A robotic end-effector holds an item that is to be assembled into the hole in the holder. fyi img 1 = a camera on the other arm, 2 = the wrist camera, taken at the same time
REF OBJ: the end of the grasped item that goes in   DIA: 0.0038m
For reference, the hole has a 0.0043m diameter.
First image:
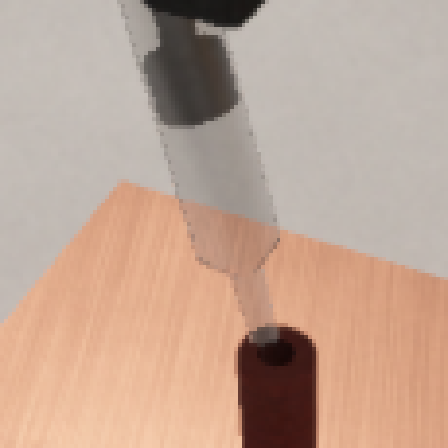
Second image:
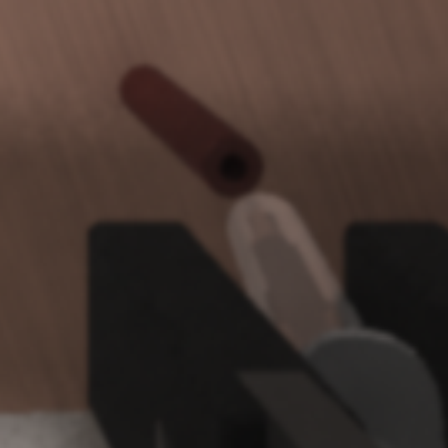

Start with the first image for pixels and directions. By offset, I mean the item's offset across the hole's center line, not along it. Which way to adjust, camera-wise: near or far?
Far.
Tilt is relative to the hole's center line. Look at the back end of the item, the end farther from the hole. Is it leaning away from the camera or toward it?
Away
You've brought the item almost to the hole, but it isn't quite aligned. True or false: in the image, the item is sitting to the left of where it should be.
True
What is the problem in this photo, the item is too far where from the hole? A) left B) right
A
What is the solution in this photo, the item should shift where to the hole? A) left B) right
B
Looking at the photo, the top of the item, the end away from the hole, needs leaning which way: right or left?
right
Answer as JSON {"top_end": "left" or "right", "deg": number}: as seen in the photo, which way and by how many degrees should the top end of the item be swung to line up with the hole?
{"top_end": "right", "deg": 11}
